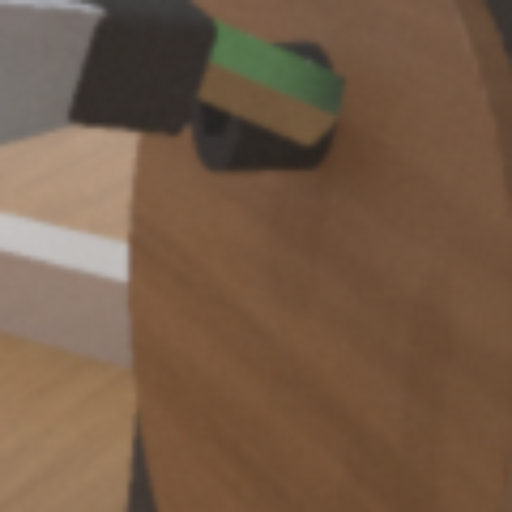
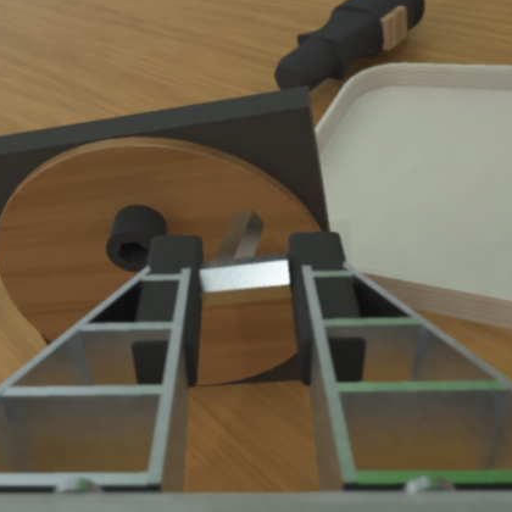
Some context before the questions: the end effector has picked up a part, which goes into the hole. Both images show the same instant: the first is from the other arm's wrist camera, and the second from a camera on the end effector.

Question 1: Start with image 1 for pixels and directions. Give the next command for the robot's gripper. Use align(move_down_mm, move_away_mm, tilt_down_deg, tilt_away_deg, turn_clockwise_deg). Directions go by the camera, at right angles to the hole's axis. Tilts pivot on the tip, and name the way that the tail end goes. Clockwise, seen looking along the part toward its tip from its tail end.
align(-0.3, 32.3, 22, 6, 0)
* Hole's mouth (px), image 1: (214, 108)
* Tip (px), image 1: (322, 109)
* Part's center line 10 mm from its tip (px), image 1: (233, 70)
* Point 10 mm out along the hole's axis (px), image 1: (127, 110)
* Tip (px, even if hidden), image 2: (247, 224)
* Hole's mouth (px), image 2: (133, 252)
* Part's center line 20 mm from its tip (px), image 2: (235, 254)
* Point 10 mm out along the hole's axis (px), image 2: (125, 280)
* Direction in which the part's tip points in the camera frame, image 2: [0.17, -0.33, 0.93]
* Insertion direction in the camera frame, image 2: [0.10, -0.67, 0.73]
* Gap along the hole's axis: 3 mm
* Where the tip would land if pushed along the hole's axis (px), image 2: (248, 216)
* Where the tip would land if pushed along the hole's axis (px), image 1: (352, 108)
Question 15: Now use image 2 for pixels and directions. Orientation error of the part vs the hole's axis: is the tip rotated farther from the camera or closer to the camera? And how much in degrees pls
22 deg farther
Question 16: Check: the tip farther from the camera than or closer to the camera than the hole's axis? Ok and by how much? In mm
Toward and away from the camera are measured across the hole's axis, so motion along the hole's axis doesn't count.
19 mm closer
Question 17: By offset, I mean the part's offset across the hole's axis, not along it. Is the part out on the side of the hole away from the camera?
No
